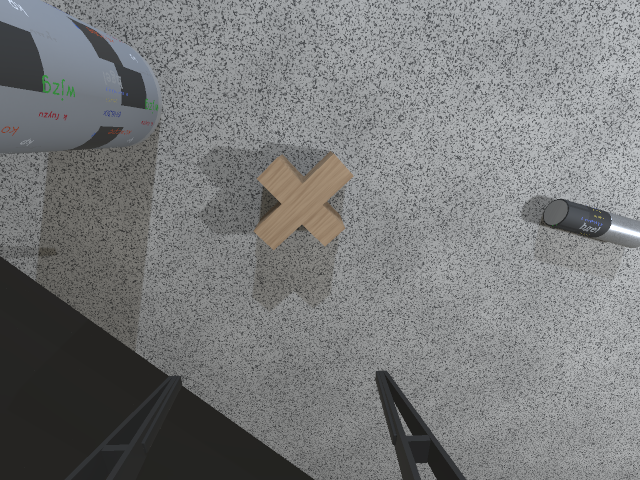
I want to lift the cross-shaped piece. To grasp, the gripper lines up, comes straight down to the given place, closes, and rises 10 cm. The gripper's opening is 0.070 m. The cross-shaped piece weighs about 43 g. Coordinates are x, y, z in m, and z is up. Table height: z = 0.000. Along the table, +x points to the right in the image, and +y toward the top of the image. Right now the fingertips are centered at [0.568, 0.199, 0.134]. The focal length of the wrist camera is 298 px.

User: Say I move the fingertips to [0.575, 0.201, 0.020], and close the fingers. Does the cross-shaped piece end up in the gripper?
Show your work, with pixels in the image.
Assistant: Open fingertips: [255, 254] and [352, 253]
Their height above the table: 0.020 m
Way in: clear.
Between the pads: nothing. They close 0.007 m to the side of it.
Answer: No

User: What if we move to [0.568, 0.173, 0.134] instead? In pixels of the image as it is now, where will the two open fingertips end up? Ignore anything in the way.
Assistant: [193, 433] and [372, 428]

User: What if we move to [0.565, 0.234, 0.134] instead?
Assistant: [156, 294] and [373, 290]

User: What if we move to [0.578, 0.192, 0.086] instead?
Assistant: [241, 319] and [375, 316]

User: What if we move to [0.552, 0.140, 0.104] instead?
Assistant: [191, 427] and [326, 423]
